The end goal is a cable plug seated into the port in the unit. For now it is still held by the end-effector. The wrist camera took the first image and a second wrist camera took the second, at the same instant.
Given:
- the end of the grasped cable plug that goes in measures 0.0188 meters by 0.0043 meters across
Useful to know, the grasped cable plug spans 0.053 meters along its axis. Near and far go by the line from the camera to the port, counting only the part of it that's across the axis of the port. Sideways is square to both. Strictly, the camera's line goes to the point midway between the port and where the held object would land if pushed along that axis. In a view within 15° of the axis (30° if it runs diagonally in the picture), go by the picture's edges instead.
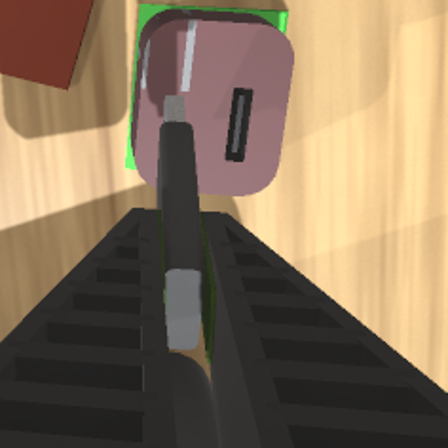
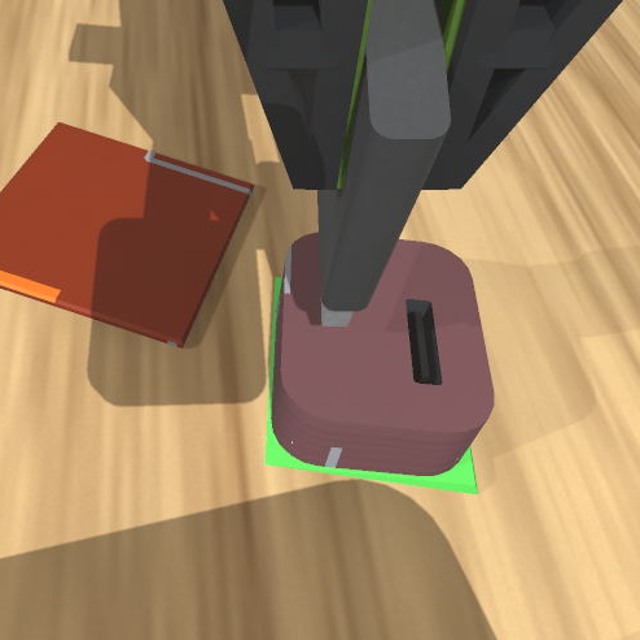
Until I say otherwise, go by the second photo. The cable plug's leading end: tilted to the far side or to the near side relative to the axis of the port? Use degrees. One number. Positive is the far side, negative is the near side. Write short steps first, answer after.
If it were straight, the cable plug would be seen about 47° from end-on
It's seen about 25° from end-on
Its back end leans 47 - 25 = 22° to the near side, so its leading end points to the far side
Final answer: 22
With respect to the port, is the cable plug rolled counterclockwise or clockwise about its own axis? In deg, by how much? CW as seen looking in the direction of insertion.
5 deg counterclockwise
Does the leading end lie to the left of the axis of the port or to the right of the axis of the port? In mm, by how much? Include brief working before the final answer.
Leading end at (332, 273), port at (423, 340)
Gap along the axis ≈ 11.5 mm
Pushed straight in, it lands at (321, 319)
Its miss has a component of 103.1 px left
Scale that way ≈ 5.65 px/mm
Offset = 103.1 / 5.65 = 18.2 mm
Final answer: 18.2 mm left
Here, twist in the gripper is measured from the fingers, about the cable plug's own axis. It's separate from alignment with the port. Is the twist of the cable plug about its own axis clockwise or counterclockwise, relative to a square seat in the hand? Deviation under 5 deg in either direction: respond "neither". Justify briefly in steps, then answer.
Across its leading end, its midline runs from (319, 273) to (345, 273)
Square in the fingers, that would run from (319, 273) to (345, 273)
So it's rolled about 0°
Final answer: neither
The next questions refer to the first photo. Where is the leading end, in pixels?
(172, 126)
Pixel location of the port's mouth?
(238, 125)
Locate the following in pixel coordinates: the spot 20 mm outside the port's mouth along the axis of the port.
(257, 154)
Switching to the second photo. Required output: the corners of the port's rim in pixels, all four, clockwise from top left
(405, 298), (431, 301), (442, 385), (413, 382)
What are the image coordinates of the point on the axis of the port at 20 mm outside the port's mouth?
(460, 257)
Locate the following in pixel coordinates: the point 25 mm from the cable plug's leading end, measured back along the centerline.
(356, 193)
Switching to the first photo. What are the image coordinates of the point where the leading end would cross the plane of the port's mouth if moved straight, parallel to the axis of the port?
(166, 111)
